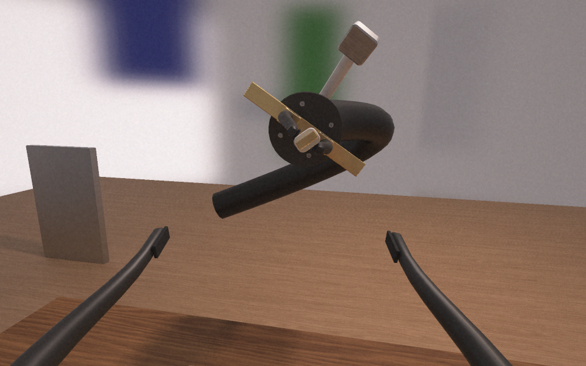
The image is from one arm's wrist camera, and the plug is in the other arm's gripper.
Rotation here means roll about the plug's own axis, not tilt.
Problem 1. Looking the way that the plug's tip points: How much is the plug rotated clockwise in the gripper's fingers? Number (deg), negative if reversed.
-19.9
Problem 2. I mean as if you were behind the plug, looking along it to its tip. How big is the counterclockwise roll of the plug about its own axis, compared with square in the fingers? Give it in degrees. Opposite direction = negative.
19.9
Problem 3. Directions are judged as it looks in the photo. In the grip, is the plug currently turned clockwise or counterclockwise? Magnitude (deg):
Clockwise, 19.9°
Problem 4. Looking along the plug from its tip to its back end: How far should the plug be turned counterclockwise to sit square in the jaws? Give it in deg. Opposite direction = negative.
19.9
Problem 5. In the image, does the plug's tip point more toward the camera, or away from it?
Toward
